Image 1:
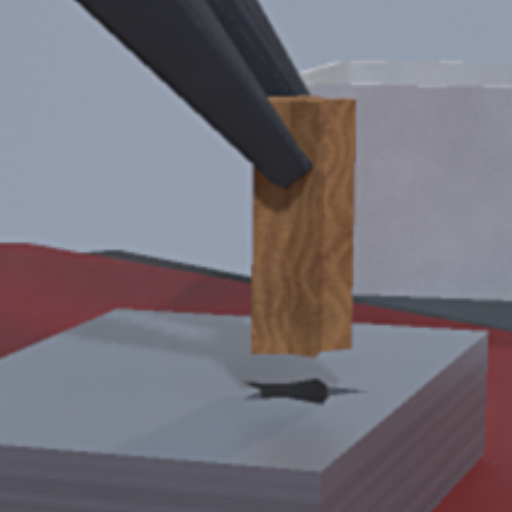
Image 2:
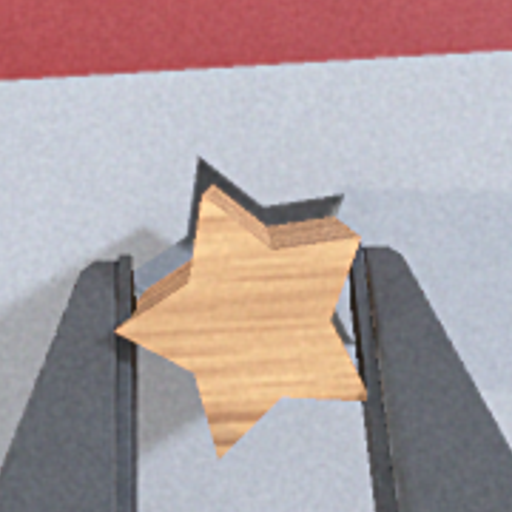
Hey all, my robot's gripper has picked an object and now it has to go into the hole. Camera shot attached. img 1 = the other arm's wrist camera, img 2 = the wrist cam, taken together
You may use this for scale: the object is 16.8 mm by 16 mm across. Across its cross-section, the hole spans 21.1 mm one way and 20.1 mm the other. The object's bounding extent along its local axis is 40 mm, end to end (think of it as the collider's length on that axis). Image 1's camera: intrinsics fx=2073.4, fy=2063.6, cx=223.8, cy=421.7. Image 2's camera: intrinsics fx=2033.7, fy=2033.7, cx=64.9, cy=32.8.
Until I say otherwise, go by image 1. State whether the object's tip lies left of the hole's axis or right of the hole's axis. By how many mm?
0.5 mm left
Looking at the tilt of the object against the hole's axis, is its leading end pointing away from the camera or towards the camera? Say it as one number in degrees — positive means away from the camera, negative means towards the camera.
-0.4
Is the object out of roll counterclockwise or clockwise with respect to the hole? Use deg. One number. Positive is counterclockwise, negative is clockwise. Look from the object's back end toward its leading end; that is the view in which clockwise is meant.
0.0
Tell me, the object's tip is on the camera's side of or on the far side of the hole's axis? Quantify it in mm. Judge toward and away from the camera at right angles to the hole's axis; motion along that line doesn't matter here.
0.4 mm to the camera's side
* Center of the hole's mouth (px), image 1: (298, 390)
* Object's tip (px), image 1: (296, 348)
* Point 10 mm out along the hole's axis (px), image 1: (299, 329)
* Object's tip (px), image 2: (252, 284)
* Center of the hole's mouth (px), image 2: (245, 274)
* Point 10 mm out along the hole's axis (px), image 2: (246, 282)
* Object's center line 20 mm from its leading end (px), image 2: (252, 301)
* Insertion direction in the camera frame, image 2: [0.08, 0.06, 0.99]
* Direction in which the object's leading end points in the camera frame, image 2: [0.09, 0.06, 0.99]
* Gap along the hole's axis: 7.0 mm
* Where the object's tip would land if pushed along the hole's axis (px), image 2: (251, 278)
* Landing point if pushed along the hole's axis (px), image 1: (295, 391)
